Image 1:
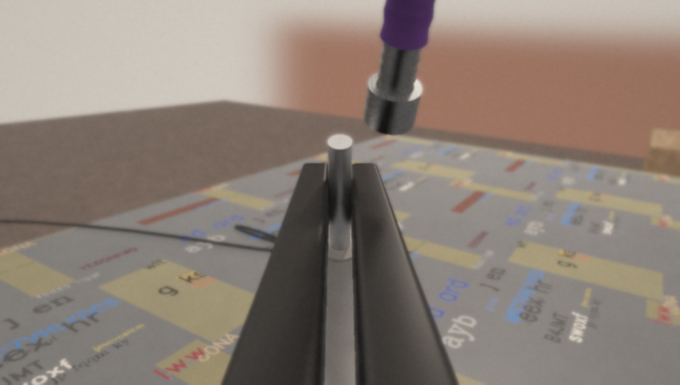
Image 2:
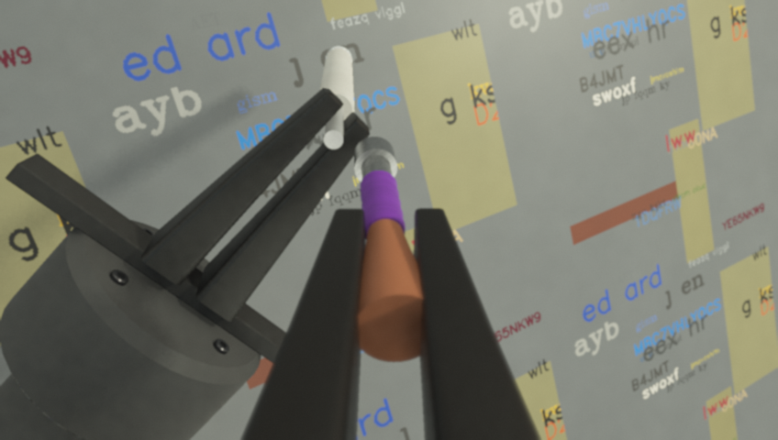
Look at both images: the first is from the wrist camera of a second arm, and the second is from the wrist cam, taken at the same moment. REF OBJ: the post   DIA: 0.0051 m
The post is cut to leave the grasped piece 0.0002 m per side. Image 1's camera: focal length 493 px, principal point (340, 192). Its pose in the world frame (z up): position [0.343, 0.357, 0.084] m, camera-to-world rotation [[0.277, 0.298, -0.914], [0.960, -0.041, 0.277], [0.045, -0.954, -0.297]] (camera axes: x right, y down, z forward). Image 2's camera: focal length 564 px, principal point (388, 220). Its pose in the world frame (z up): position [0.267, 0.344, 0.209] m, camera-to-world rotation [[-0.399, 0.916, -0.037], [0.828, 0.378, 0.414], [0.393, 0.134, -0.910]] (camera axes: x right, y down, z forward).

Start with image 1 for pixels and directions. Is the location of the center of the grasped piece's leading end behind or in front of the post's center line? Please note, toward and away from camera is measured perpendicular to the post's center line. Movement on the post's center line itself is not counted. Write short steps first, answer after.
Image 1: leading end at (388, 119), post at (340, 141)
Image 2: leading end at (374, 154), post at (333, 139)
Let g be the gap along the axis, d the offset away from image 1's camera, and s the offset to the right in image 1
s ≈ 9.9 mm
In image 1 it looks 4.5 mm out along the axis: 0.8 g + 0.59 d - 0.04 s = 4.5
In image 2 it looks 3.1 mm out along the axis: 0.29 g - 0.7 d + 0.65 s = 3.1
Solving: g = 2.0 mm, d = 5.6 mm
=> behind
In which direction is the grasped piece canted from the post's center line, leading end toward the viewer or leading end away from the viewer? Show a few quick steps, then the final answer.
If it were straight, the grasped piece would be seen about 56° from end-on
It's seen about 53° from end-on
Its rear end leans 56 - 53 = 3° toward the viewer, so its leading end points away from the viewer
=> away
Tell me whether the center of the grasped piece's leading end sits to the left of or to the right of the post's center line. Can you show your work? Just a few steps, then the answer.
Leading end at (388, 119), post at (340, 141)
Gap along the axis ≈ 2.0 mm
Pushed straight on, it lands at (388, 127)
Its miss has a component of 47.6 px to the right
Scale that way ≈ 4.83 px/mm
Offset = 47.6 / 4.83 = 9.9 mm
=> right
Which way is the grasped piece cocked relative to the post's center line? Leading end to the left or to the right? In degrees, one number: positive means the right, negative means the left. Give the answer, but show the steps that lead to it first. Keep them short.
Leading end at (388, 119)
20 mm back along its center line: (405, 30)
If it were straight, that would be at (396, 27)
The difference has a component of 8.8 px to the right
At about 5.57 px/mm, that's 8.8 / 5.57 = 1.6 mm
Its rear end leans asin(1.6 / 20) = 5° that way, so its leading end points to the left
=> -5
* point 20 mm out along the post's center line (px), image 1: (340, 49)
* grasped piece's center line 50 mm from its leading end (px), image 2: (388, 263)
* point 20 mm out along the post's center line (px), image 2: (331, 165)
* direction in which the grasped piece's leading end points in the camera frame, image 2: [-0.08, -0.51, 0.86]
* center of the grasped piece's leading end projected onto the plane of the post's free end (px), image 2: (373, 152)
